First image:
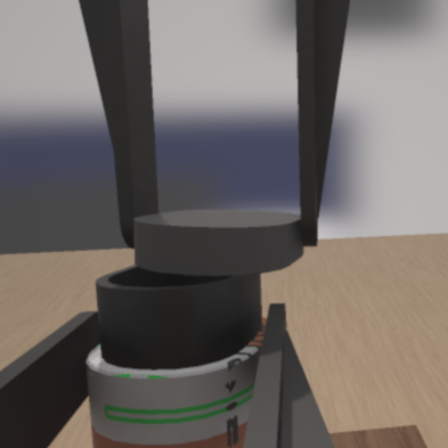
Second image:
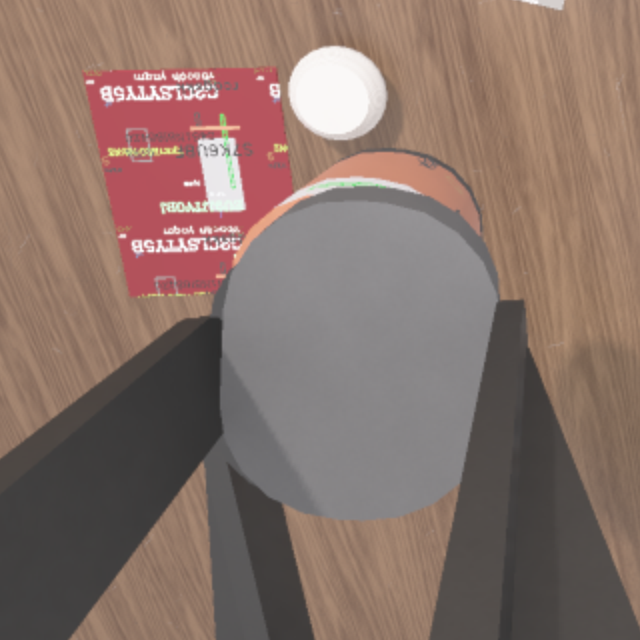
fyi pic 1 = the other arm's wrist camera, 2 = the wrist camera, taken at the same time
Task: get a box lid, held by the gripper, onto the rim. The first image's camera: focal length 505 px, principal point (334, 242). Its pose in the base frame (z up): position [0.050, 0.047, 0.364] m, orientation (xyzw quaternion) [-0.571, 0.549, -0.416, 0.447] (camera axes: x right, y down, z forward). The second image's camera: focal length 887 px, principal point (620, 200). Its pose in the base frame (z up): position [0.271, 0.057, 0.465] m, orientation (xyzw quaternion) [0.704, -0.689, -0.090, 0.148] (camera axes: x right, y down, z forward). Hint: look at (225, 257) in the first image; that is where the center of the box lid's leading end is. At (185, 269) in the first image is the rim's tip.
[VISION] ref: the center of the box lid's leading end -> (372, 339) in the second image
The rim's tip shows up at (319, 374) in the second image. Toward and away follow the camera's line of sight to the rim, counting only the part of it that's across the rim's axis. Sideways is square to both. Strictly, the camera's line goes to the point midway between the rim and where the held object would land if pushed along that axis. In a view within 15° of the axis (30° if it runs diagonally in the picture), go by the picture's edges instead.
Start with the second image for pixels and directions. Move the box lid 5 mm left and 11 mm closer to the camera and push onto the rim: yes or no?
No. That move goes the wrong way. Swing the box lid's tail end 2.3° left, pivoting on its leading end. Shift the box lid 5 mm left and 11 mm farther from the camera. Then slide it straight on.
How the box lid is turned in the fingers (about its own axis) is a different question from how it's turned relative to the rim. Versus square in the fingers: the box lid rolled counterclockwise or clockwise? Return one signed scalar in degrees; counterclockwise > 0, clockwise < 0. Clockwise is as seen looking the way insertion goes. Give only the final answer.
-9.0
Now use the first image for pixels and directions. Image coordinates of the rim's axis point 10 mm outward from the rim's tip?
(183, 235)
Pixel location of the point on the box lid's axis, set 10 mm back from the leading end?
(225, 224)
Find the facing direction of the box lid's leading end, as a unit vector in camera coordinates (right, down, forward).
[-0.03, 0.99, 0.14]
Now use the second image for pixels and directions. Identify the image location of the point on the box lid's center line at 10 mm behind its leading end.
(363, 361)
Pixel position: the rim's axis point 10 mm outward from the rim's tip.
(304, 397)
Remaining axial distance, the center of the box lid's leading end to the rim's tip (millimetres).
2 mm
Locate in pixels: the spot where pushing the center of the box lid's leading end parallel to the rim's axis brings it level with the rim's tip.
(374, 334)
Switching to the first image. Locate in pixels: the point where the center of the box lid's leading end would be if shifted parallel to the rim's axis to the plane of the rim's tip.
(226, 265)
